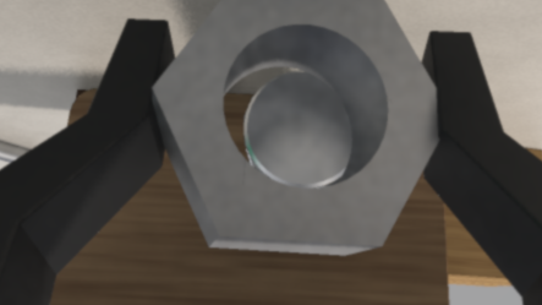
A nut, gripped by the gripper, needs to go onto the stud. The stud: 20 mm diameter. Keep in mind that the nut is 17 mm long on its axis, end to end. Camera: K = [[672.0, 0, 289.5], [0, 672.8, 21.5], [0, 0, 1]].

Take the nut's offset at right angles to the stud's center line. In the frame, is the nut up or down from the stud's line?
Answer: It's down from the line in the frame.
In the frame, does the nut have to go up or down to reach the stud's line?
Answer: It has to go up in the frame.
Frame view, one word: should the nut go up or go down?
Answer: up
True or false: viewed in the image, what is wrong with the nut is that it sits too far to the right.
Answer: False
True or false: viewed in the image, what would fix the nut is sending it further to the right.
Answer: True
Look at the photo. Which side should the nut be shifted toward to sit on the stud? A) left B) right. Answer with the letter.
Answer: B
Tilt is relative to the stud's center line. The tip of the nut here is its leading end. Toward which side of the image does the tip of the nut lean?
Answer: Left
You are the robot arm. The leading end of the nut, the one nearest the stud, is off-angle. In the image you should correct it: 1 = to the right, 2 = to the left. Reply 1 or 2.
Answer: 1
